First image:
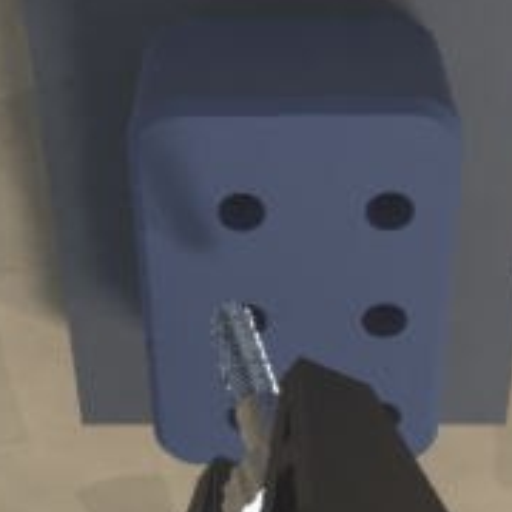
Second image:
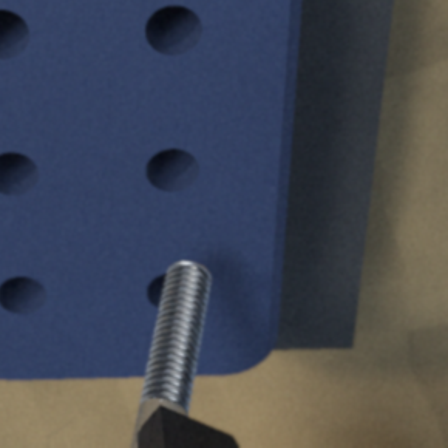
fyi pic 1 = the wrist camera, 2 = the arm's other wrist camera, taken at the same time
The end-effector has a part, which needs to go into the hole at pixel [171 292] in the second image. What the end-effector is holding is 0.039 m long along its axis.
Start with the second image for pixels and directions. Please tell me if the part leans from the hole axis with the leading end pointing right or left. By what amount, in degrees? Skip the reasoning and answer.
14° right
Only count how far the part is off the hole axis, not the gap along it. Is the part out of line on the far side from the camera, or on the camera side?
On the camera side, 11.5 mm.
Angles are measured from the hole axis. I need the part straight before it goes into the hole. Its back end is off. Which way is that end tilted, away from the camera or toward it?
Away from the camera.
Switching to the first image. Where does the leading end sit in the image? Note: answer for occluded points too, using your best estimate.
[229, 320]
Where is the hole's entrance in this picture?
[241, 212]
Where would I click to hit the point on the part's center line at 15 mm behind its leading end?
[251, 387]
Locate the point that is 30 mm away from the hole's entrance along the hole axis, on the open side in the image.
[235, 381]
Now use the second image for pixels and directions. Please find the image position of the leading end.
[189, 274]
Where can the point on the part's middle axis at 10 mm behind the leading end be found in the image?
[176, 340]
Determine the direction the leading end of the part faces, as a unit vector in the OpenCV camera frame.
[0.21, -0.62, 0.76]
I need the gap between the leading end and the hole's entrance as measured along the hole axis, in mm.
9.2
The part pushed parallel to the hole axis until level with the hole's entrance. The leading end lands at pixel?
[184, 227]
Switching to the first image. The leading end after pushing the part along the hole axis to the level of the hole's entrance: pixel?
[232, 273]
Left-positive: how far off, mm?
1.0 mm
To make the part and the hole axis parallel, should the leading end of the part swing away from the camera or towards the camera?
towards
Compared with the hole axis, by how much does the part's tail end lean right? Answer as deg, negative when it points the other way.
+12
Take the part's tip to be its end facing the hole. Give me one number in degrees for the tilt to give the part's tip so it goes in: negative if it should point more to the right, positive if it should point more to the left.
-12°
